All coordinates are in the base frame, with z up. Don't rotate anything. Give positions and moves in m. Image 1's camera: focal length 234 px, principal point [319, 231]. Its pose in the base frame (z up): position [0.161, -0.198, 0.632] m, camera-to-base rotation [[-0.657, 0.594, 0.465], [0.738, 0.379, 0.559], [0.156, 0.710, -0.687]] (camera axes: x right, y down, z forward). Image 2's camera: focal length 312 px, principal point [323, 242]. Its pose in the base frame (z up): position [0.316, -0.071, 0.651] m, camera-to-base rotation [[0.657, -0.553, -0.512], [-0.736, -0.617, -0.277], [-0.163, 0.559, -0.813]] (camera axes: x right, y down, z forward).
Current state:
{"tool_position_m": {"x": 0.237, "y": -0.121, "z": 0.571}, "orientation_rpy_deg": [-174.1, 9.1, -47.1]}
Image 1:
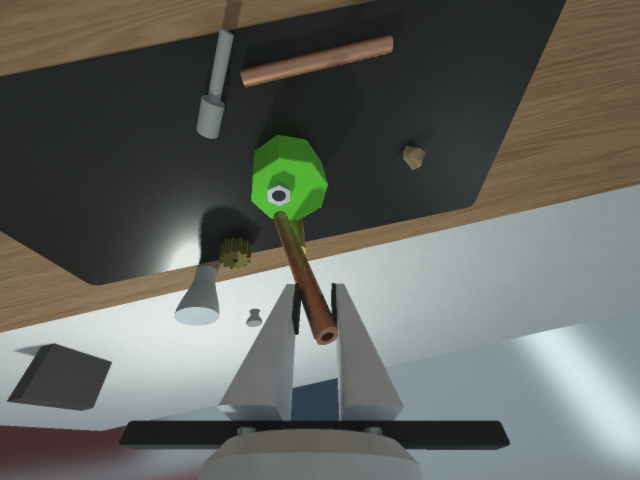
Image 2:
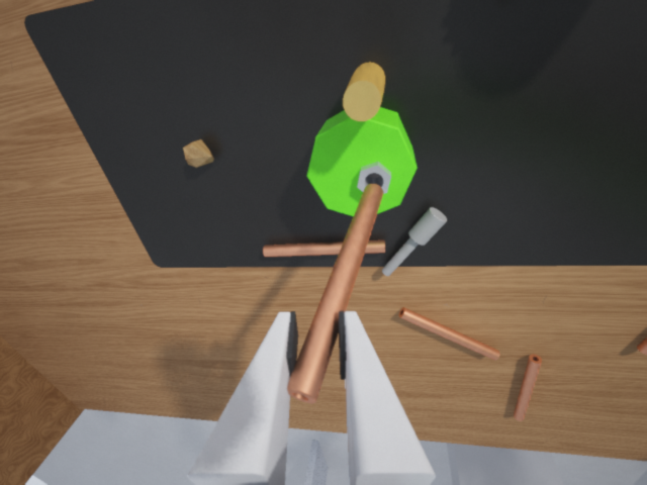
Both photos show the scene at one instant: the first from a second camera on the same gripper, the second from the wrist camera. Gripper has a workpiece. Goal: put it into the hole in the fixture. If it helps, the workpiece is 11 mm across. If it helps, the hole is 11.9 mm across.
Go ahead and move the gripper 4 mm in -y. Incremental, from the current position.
{"x": 0.000, "y": -0.004, "z": 0.000}
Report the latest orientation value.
[-174.1, 9.1, -47.1]
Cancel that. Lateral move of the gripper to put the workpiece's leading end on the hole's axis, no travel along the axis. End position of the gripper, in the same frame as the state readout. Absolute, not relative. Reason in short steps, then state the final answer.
Now at {"x": 0.237, "y": -0.121, "z": 0.571}
Move by {"x": -0.003, "y": -0.002, "z": 0.000}
x: 0.237 - 0.003 = 0.234
y: -0.121 - 0.002 = -0.123
z: 0.571 + 0.000 = 0.571
So: {"x": 0.234, "y": -0.123, "z": 0.571}
